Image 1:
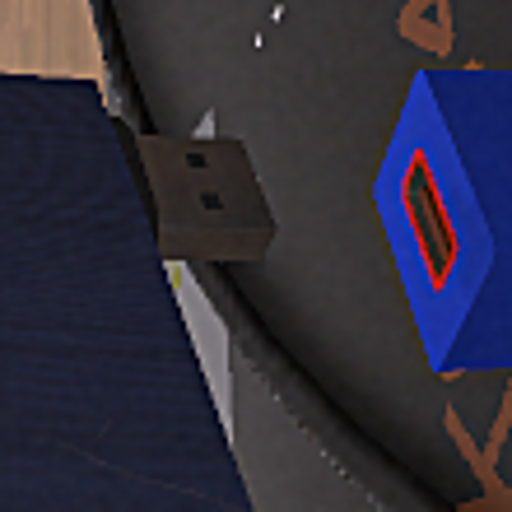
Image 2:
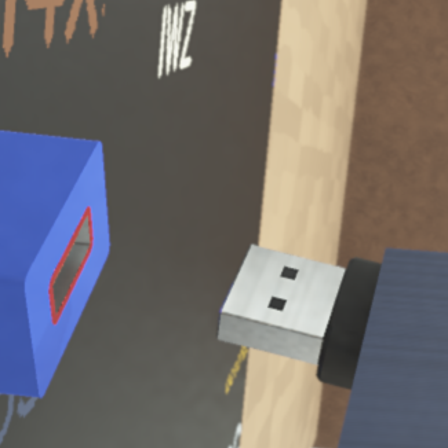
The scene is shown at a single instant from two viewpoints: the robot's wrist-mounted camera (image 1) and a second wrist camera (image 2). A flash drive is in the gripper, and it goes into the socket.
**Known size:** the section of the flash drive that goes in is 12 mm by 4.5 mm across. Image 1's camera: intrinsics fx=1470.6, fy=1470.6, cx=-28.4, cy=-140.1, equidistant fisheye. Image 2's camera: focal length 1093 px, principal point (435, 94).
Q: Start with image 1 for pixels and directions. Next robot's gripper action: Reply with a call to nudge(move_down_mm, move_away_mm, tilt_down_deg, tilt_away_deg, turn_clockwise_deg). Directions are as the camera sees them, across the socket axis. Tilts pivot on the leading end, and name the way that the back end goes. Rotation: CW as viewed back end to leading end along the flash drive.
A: nudge(1.9, 1.0, 0, 8, 0)
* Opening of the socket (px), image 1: (428, 218)
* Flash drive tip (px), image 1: (252, 198)
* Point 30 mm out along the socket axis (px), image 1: (127, 217)
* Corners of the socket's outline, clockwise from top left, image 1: (419, 157), (453, 247), (438, 281), (405, 191)
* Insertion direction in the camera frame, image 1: [0.99, 0.06, 0.09]
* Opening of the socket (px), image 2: (72, 263)
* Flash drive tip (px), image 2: (233, 290)
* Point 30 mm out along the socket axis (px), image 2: (333, 291)
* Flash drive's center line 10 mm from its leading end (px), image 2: (316, 311)
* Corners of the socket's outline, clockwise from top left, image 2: (87, 214), (90, 244), (55, 316), (51, 284)
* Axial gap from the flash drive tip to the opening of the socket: 18.3 mm
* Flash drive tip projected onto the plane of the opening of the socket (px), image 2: (75, 272)
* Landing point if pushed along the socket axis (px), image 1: (433, 198)
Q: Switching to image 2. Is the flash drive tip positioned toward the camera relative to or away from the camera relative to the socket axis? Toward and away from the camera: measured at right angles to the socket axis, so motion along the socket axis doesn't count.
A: Away
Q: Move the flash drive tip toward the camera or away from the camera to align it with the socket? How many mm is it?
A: Toward, 1.9 mm
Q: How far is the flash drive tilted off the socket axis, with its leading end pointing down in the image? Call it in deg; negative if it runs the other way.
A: -8
